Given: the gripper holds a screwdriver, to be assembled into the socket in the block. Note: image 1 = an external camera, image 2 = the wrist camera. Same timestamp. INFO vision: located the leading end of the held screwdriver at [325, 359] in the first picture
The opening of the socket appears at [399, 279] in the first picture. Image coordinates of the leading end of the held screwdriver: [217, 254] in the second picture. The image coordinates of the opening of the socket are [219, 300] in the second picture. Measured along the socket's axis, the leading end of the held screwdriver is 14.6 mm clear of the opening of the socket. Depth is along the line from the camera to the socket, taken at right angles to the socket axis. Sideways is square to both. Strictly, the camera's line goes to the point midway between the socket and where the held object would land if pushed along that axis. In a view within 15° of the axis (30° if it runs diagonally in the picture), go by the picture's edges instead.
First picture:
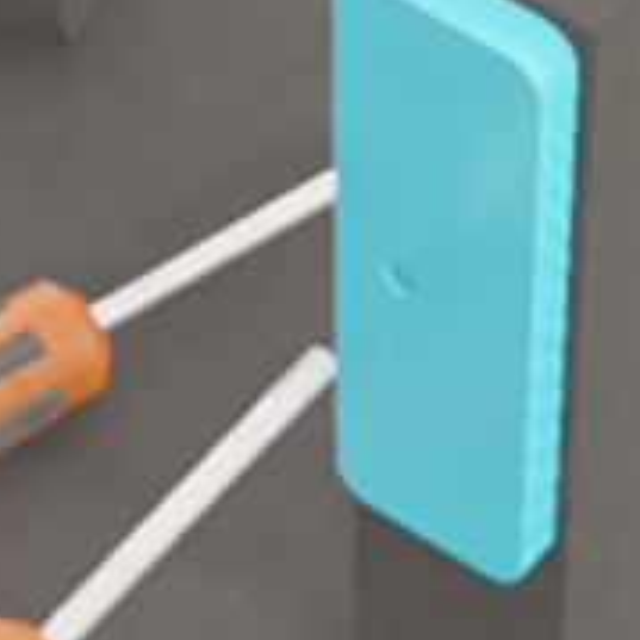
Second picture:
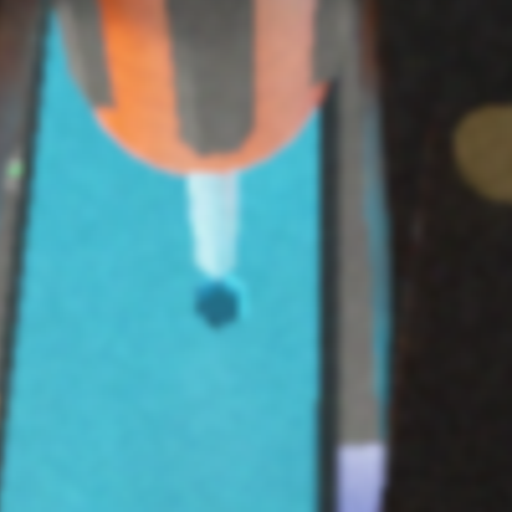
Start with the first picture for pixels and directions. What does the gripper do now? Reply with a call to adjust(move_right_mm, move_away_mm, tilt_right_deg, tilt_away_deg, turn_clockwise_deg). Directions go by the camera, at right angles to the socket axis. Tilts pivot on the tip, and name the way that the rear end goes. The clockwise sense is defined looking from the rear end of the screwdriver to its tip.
adjust(-0.1, -0.3, 0, 1, 1)
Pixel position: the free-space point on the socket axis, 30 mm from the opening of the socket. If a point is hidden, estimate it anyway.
[245, 442]
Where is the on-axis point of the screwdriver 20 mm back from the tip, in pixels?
[221, 467]
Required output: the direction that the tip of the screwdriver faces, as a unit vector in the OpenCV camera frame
[0.58, -0.66, 0.47]
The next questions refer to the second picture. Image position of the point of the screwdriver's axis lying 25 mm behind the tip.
[213, 173]
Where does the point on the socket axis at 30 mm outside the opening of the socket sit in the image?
[215, 207]
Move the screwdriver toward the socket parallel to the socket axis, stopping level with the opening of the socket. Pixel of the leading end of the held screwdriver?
[219, 297]
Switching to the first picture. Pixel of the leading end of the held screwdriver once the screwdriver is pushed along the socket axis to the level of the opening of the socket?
[399, 281]
